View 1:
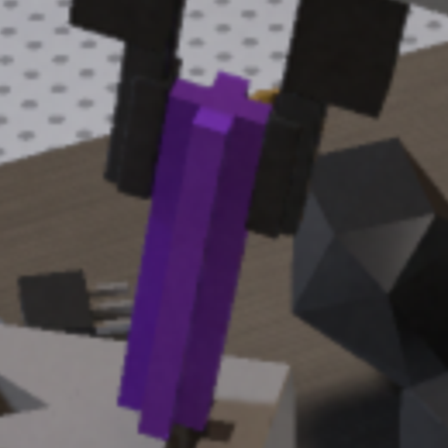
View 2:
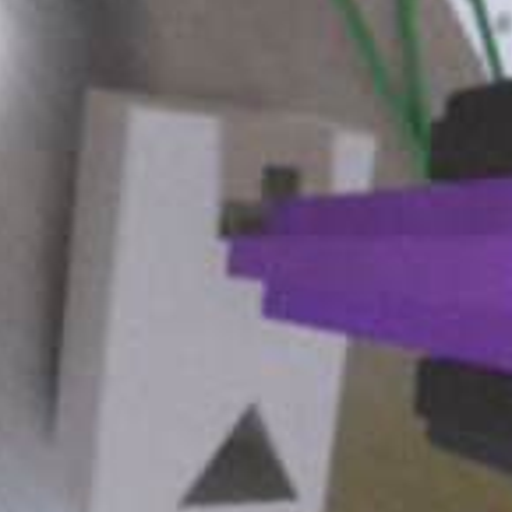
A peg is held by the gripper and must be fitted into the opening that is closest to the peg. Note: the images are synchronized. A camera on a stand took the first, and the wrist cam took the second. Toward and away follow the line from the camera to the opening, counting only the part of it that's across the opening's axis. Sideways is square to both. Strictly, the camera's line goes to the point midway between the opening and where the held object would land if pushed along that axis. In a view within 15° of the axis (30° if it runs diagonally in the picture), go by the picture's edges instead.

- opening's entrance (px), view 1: [188, 426]
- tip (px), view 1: [163, 408]
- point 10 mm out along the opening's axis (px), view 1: [186, 392]
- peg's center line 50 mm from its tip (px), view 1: [196, 238]
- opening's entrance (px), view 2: [276, 223]
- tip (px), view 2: [283, 259]
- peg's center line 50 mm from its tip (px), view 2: [424, 268]
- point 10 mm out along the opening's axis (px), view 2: [296, 234]
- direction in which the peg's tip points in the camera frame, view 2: [-0.44, -0.02, 0.90]
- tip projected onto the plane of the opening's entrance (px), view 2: [274, 254]
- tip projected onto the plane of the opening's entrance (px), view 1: [164, 424]
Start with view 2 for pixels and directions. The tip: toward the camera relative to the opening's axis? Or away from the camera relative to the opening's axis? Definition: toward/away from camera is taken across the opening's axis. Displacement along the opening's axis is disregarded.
away
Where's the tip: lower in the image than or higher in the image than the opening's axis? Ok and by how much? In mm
lower, 4.8 mm
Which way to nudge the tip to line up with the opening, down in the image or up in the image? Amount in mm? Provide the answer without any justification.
up, 4.8 mm
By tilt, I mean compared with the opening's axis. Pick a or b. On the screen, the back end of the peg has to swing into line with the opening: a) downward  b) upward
a
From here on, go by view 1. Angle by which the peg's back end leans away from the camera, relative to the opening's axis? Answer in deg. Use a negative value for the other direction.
-3.3
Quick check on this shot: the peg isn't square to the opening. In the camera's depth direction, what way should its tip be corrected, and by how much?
Toward the camera, 3.3°
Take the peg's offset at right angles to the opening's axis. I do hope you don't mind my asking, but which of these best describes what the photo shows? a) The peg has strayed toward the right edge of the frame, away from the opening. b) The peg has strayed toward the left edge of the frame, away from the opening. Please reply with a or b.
b
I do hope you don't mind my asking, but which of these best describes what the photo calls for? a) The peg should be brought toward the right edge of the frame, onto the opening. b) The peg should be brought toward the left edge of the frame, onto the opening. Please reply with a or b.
a
